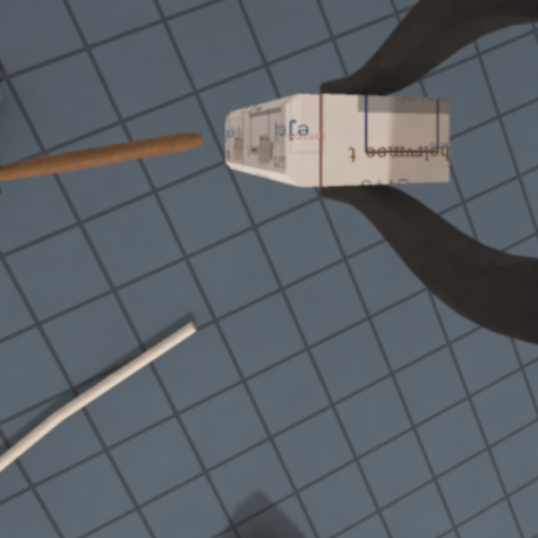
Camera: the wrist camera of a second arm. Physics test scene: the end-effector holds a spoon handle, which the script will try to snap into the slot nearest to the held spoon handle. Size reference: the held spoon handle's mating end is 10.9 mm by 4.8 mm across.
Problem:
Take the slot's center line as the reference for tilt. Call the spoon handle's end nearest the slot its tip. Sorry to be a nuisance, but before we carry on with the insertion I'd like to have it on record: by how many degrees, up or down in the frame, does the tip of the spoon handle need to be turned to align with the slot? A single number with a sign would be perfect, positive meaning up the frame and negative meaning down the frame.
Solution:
-10°
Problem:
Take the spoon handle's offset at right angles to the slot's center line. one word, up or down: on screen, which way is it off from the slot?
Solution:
up
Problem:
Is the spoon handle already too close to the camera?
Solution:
No
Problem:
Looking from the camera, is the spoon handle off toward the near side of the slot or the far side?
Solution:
Far side
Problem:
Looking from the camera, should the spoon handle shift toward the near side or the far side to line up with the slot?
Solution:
Near side
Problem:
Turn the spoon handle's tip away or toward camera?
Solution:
away
